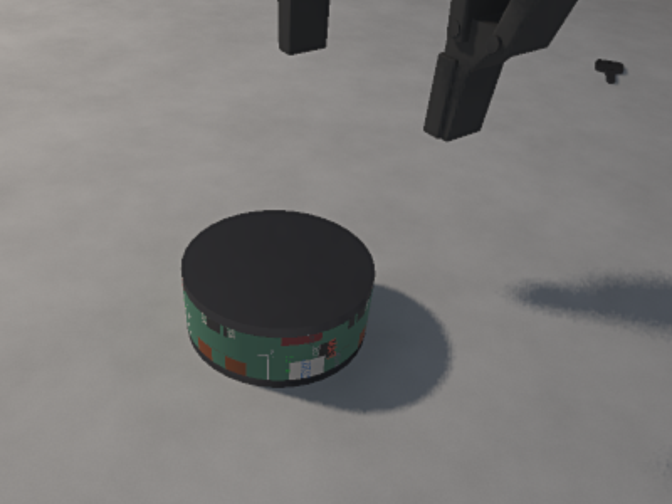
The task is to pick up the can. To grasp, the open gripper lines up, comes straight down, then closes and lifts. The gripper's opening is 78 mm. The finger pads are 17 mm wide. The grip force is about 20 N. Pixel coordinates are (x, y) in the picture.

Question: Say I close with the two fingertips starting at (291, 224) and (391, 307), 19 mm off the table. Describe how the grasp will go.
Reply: It slips out as the fingers close.
